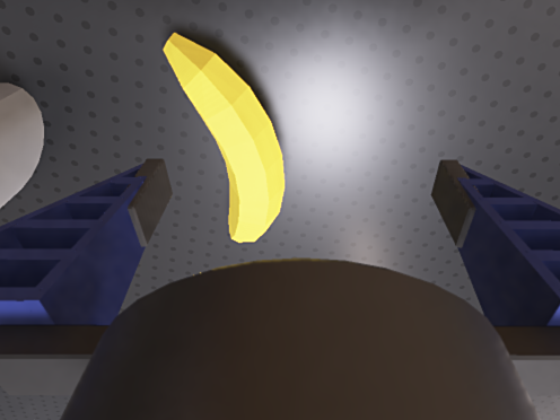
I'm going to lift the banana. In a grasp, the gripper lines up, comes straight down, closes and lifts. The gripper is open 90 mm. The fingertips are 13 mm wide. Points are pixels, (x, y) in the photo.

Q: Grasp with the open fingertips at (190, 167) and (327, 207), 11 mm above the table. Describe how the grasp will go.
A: It's held firmly, and lifts cleanly.
